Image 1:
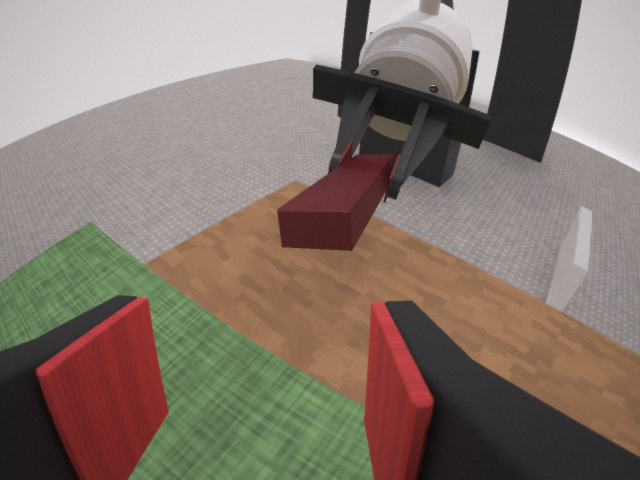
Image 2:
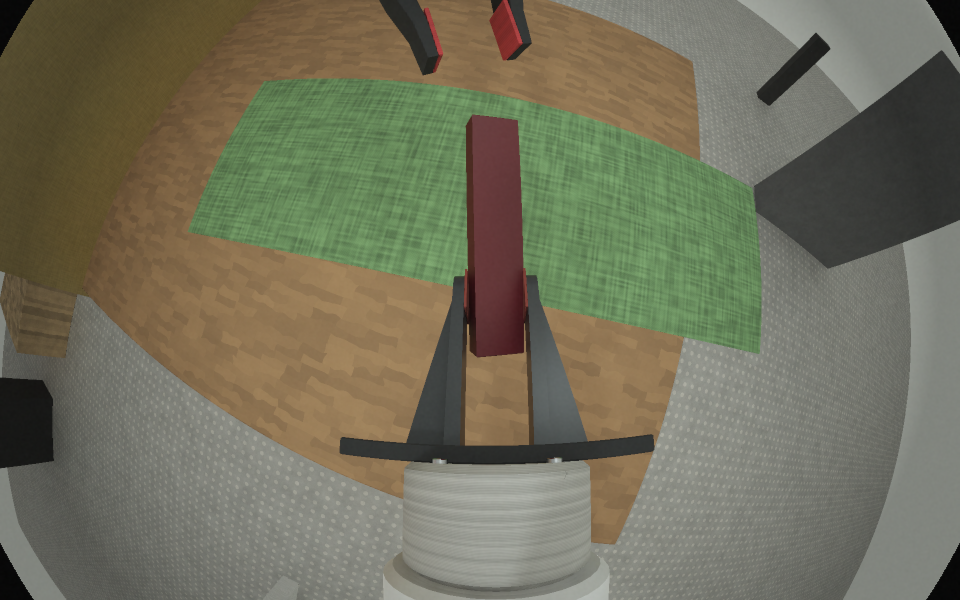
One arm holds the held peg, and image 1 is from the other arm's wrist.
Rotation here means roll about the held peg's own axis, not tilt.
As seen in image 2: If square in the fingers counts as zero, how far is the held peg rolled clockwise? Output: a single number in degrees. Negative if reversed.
19
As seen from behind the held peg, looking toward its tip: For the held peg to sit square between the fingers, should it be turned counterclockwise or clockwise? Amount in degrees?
counterclockwise, 19 deg
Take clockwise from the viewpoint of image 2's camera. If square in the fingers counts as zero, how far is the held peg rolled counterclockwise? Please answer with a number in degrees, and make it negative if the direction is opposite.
-19
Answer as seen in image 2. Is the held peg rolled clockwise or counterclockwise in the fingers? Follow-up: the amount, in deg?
clockwise, 19 deg
